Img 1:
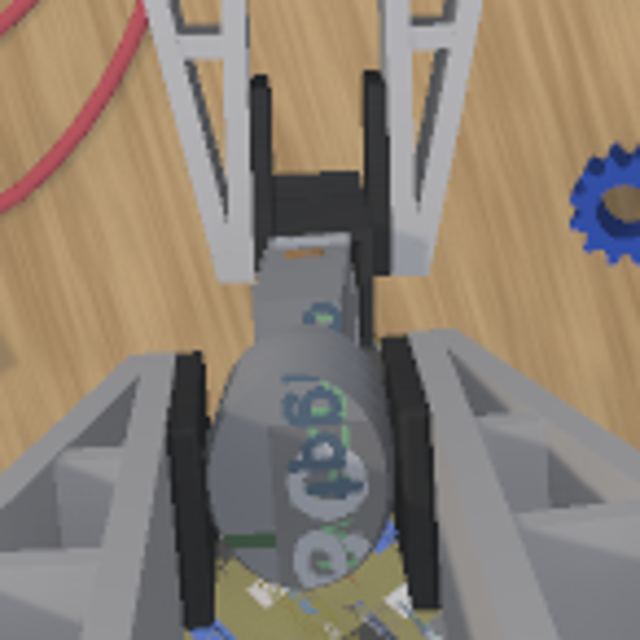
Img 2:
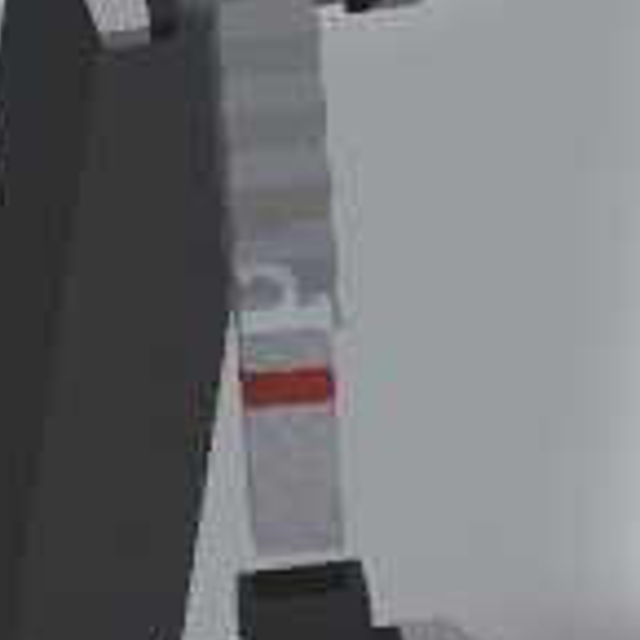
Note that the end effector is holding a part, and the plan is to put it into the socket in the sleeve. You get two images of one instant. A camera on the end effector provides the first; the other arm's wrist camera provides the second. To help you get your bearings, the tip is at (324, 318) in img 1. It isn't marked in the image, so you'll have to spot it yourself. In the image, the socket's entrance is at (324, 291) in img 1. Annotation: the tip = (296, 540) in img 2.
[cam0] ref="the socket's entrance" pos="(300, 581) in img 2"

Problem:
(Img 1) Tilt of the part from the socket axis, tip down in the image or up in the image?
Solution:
down

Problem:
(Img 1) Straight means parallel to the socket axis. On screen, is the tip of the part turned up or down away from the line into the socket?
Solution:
down

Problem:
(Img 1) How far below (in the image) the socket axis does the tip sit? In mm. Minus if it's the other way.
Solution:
2.2

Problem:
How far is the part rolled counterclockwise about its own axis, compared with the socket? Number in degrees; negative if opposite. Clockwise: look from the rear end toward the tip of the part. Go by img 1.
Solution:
3

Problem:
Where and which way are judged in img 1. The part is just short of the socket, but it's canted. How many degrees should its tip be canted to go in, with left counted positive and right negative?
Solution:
+3°

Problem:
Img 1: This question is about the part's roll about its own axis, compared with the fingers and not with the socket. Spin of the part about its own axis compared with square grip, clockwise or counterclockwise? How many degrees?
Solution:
0 degrees

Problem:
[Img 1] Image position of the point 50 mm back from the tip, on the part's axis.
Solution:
(303, 451)

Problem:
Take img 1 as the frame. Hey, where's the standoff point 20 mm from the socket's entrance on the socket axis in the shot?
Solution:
(328, 339)

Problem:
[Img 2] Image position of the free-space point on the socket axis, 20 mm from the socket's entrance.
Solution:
(270, 343)

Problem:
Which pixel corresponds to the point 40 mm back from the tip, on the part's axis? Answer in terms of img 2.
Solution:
(261, 60)

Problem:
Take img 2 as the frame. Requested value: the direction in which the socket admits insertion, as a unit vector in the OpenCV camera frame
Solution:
[0.13, 0.99, -0.05]

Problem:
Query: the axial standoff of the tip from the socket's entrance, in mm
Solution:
3.1 mm

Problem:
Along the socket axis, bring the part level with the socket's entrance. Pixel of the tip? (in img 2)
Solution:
(301, 576)

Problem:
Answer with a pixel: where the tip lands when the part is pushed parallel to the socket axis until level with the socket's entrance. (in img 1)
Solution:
(323, 311)
